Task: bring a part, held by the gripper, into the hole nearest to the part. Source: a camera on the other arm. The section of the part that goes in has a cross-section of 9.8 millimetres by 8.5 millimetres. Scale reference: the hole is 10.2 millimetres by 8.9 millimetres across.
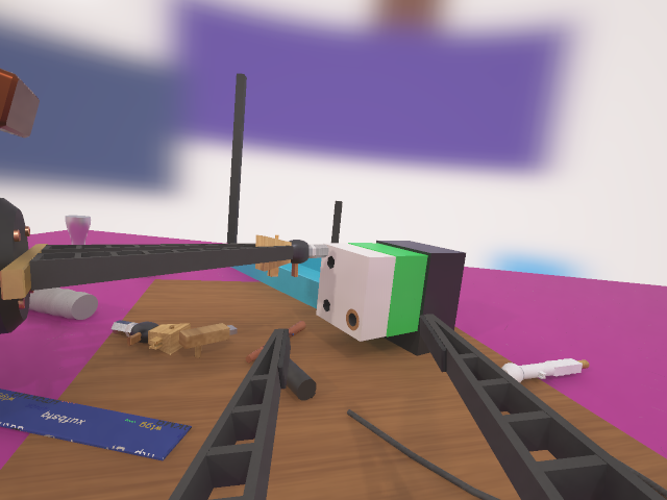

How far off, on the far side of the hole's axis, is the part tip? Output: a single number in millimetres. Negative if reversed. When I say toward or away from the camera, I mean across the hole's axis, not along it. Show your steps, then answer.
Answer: Tip at (325, 250), hole at (330, 262)
Gap along the axis ≈ 7.9 mm
Pushed straight in, it lands at (334, 250)
Its miss has a component of 3.8 px to the near side
Scale that way ≈ 0.79 px/mm
Offset = 3.8 / 0.79 = 4.8 mm
Final answer: -4.8

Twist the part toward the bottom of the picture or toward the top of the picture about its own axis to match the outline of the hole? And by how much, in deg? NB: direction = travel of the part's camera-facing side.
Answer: Hard to tell from this view: probably between 2 degrees up and 31 degrees down. A closer look or another angle would help.

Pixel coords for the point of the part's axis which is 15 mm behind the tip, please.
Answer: (307, 251)

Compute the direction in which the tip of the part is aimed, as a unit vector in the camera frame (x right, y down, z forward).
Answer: [0.81, -0.02, 0.59]

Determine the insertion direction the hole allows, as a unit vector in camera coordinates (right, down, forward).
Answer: [0.81, 0.00, 0.58]

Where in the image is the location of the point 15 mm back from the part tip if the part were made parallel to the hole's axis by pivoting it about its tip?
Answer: (307, 251)
